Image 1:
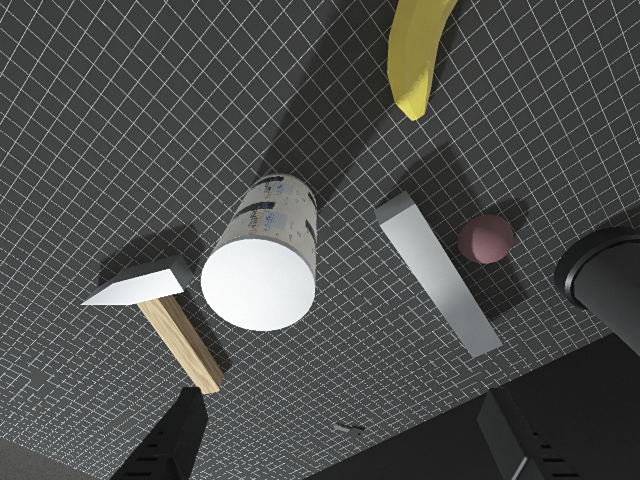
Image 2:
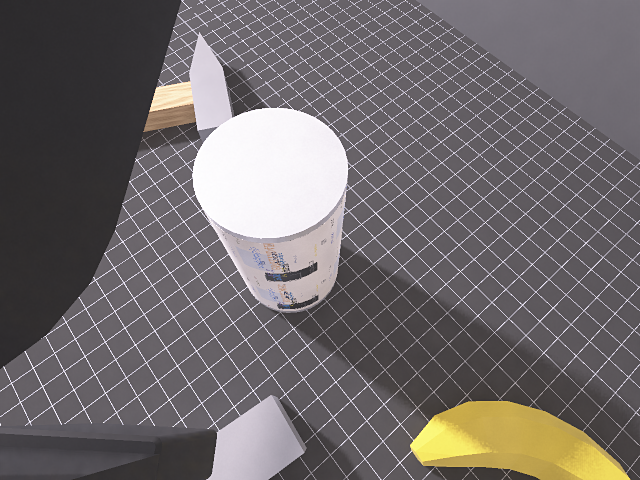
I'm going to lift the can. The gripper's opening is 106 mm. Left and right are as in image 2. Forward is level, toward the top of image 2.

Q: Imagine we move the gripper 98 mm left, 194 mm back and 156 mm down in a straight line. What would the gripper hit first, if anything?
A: Nothing
